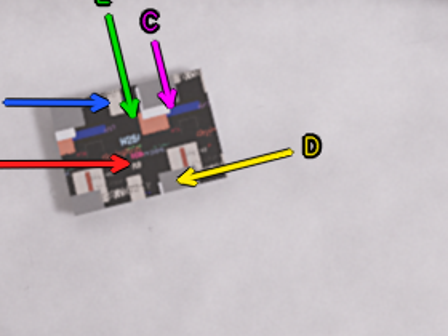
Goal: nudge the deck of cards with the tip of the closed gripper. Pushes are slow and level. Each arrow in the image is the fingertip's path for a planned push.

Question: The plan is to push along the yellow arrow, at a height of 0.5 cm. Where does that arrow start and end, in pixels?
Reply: From [290, 152] to [180, 180]

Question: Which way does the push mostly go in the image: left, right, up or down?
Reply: left

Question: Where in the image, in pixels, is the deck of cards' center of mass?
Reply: [139, 141]

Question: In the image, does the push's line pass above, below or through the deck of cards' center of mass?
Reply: Below it

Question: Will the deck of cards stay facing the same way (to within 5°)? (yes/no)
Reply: no
